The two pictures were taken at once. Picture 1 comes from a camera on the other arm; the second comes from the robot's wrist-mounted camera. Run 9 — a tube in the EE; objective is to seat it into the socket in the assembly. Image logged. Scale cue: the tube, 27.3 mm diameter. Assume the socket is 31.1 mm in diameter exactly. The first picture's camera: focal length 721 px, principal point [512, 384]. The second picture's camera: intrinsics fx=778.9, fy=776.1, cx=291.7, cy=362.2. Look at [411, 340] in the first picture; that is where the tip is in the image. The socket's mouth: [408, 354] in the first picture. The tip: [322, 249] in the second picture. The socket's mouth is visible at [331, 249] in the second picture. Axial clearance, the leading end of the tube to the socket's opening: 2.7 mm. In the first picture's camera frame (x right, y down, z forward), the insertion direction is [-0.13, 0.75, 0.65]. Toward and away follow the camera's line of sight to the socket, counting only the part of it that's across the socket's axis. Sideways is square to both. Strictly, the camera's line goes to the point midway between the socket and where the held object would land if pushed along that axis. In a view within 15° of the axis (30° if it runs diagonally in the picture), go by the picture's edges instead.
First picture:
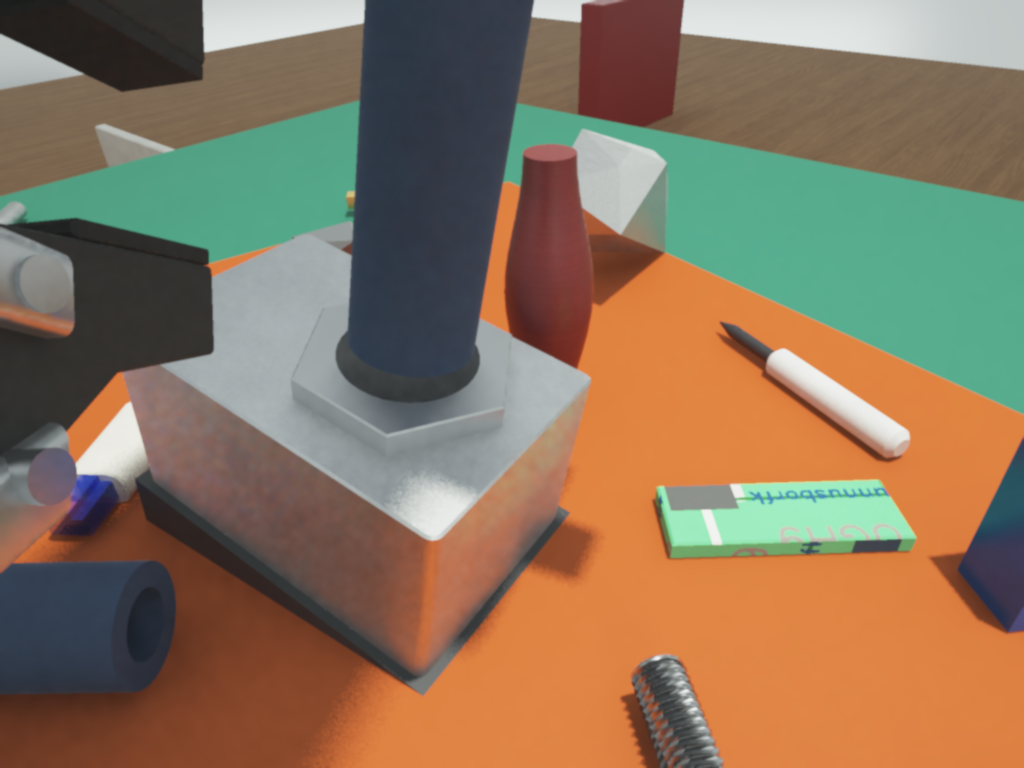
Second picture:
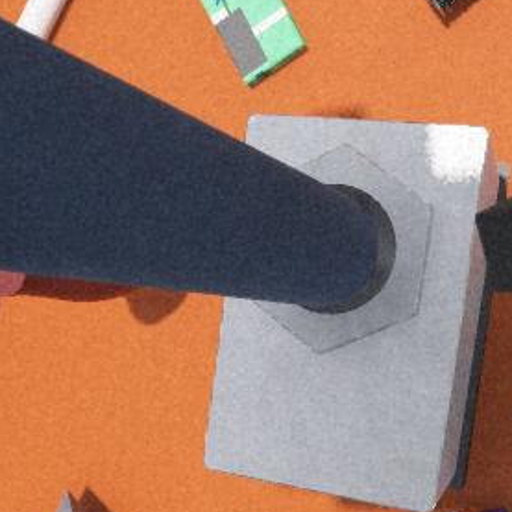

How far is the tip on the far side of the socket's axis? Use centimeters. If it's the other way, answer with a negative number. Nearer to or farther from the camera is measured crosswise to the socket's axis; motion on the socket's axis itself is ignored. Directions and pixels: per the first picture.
0.1
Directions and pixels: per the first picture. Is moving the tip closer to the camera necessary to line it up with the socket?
yes
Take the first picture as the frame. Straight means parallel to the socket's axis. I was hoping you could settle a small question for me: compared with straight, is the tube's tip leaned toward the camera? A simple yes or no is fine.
Yes
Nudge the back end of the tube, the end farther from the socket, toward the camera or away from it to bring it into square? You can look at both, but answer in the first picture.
Toward the camera
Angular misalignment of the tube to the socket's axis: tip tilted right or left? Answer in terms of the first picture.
left
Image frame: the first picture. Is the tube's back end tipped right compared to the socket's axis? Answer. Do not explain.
yes
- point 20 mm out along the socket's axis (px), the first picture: [412, 276]
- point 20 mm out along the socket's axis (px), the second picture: [307, 238]
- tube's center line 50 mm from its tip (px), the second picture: [218, 218]
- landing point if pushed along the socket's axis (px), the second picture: [325, 250]
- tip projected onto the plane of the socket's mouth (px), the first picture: [411, 350]
